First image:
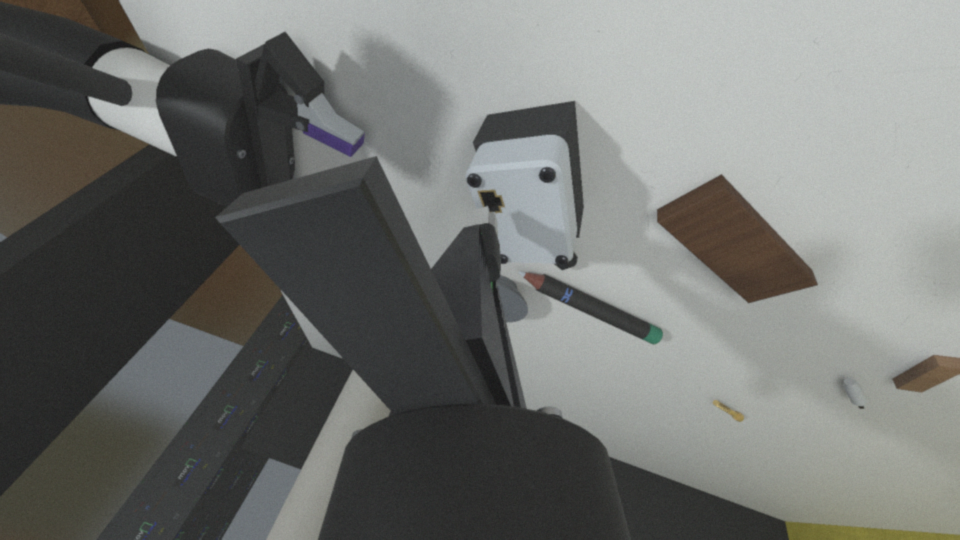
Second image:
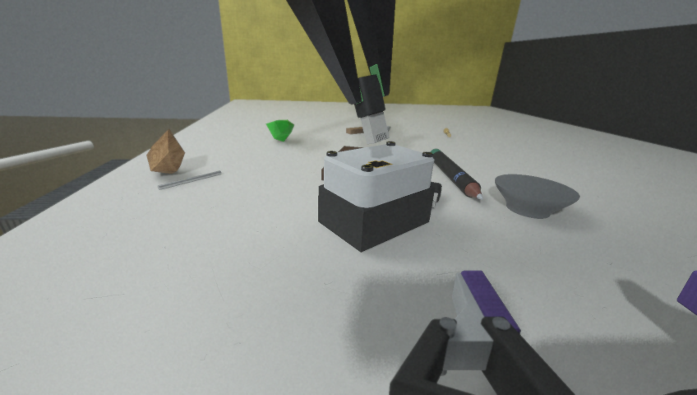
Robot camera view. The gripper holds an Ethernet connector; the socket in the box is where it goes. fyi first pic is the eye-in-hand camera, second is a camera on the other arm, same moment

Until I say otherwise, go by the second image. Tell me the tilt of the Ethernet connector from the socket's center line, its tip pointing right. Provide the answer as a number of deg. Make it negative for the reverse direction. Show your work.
Tip at (378, 141)
30 mm back along its center line: (365, 86)
If it were straight, that would be at (383, 83)
The difference has a component of 18.2 px left
At about 1.91 px/mm, that's 18.2 / 1.91 = 9.5 mm
Its back end leans asin(9.5 / 30) = 18° that way, so its tip points right
Answer: 18
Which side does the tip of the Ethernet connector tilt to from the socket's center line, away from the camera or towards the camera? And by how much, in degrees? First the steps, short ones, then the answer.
If it were straight, the Ethernet connector would be seen about 77° from end-on
It's seen about 85° from end-on
Its back end leans 85 - 77 = 8° away from the camera, so its tip points towards the camera
Answer: 8° towards
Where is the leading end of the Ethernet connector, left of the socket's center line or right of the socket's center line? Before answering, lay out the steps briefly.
Tip at (378, 141), socket at (379, 164)
Gap along the axis ≈ 13.2 mm
Pushed straight in, it lands at (376, 164)
Its miss has a component of 3.1 px left
Scale that way ≈ 1.74 px/mm
Offset = 3.1 / 1.74 = 1.8 mm
Answer: left
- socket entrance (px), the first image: (490, 202)
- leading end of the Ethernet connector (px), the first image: (483, 218)
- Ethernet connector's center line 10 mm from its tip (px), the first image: (483, 231)
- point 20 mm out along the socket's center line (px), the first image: (478, 232)
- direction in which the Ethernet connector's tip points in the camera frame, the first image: [0.01, -0.65, 0.76]
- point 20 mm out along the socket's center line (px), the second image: (382, 129)
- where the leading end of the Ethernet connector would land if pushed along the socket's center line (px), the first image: (491, 199)
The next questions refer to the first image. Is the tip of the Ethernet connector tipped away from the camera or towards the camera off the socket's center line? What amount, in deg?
17° away
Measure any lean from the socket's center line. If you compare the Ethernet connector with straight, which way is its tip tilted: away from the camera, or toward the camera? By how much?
Away from the camera, 17 degrees
